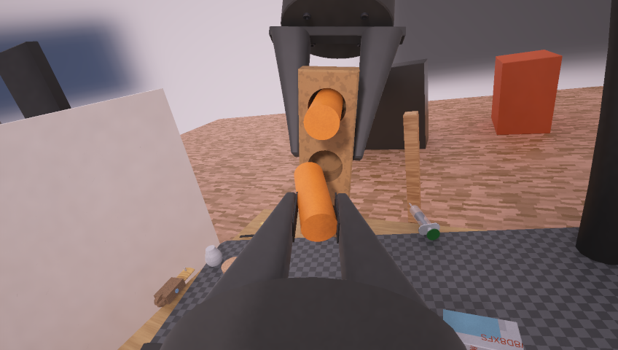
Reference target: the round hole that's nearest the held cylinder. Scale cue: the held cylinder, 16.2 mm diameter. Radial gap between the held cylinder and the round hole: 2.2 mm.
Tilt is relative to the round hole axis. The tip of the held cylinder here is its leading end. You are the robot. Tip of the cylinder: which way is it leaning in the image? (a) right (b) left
b

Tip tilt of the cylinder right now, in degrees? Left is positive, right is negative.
+16°

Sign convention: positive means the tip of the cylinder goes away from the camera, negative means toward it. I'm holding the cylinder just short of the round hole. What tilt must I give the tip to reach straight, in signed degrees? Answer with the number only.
3

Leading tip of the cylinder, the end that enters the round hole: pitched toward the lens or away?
Toward the lens

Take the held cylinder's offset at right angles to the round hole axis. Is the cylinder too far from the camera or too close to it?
Too far from the camera, by 1.8 mm.

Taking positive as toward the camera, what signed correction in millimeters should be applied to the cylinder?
+1.8 mm

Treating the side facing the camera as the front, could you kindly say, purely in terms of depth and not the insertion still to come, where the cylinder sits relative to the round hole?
Behind it

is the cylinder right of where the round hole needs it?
no

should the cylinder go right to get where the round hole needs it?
yes

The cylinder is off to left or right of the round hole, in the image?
Left
